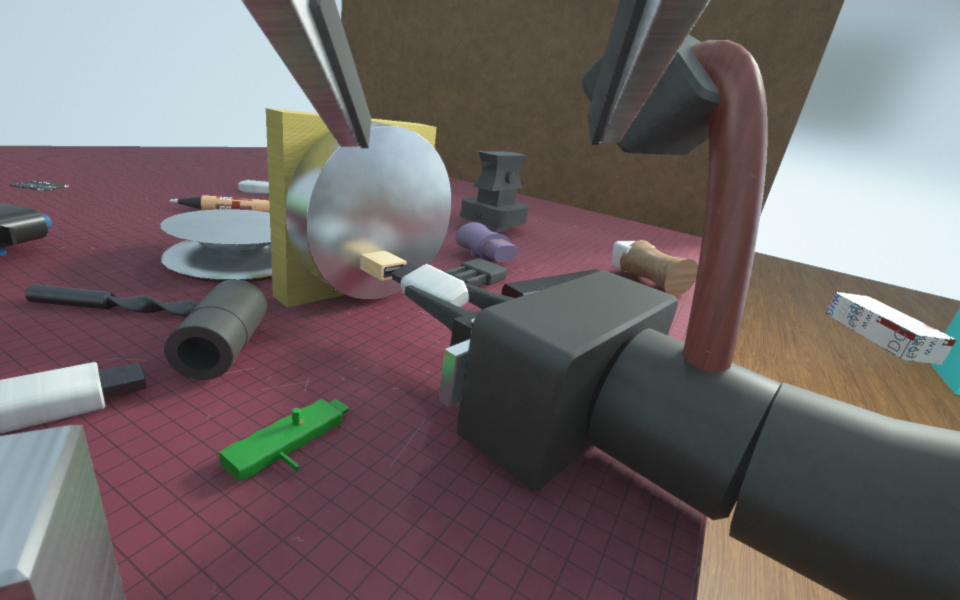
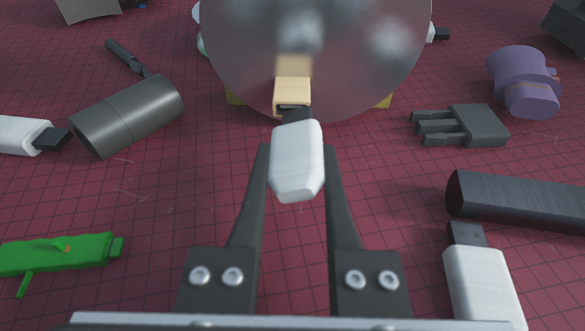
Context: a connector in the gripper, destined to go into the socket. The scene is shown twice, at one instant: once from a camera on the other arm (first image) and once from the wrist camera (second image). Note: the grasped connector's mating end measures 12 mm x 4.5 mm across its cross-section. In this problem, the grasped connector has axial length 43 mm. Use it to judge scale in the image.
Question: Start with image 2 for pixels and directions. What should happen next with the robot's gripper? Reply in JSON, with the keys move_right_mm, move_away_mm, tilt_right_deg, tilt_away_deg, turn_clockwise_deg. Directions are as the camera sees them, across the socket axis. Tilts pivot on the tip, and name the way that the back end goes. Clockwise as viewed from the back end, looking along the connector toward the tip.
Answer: {"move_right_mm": -2.5, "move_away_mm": 0.2, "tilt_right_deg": 0, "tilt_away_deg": 0, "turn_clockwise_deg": 19}

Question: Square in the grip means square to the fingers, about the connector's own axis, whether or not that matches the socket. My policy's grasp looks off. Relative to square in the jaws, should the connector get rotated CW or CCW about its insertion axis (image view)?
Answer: CW
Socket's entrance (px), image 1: (394, 270)
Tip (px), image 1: (400, 271)
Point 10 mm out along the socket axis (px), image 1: (406, 277)
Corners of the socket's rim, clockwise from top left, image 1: (384, 267), (404, 264), (403, 273), (383, 277)
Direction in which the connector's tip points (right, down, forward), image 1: [-0.73, -0.36, 0.58]
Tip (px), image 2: (297, 112)
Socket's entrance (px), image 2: (291, 109)
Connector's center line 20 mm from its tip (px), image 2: (296, 145)
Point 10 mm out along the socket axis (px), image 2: (290, 125)
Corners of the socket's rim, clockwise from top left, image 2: (276, 104), (306, 105), (306, 114), (276, 113)
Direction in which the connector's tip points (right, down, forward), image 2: [0.02, -0.74, 0.67]
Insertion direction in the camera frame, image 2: [0.02, -0.74, 0.67]
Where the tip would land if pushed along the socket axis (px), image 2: (297, 109)
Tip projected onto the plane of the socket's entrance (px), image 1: (398, 269)

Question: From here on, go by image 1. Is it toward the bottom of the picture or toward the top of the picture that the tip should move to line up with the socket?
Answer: Down

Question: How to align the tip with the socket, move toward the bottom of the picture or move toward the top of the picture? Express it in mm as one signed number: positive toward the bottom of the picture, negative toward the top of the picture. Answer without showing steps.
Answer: 1.4

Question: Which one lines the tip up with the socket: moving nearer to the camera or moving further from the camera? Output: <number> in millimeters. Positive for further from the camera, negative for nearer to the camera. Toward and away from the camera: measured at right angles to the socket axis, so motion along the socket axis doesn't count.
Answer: -2.1

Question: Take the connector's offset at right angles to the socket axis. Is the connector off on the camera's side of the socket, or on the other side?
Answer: the other side
